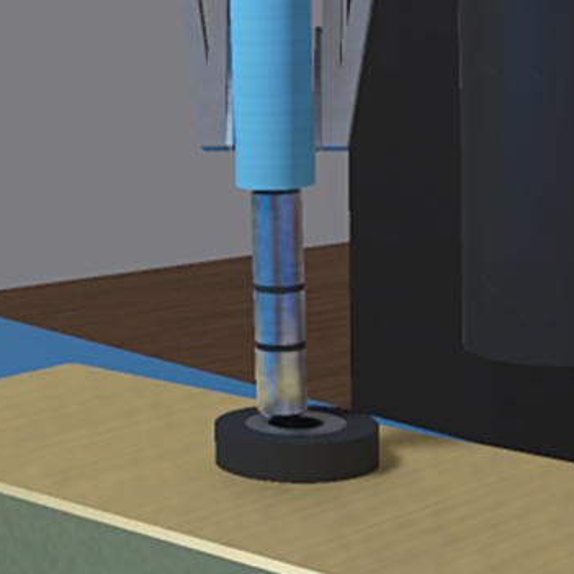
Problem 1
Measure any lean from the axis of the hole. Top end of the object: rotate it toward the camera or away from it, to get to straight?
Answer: Away

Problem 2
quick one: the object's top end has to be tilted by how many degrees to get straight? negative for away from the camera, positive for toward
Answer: -2°

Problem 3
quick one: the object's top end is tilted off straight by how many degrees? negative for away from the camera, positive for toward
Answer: +2°

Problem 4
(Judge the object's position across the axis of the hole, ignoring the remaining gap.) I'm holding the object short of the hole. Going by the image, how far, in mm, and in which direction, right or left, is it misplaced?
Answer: 1.7 mm, left

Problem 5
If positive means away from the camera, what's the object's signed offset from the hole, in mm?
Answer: +3.1 mm

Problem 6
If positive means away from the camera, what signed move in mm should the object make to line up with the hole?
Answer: -3.1 mm
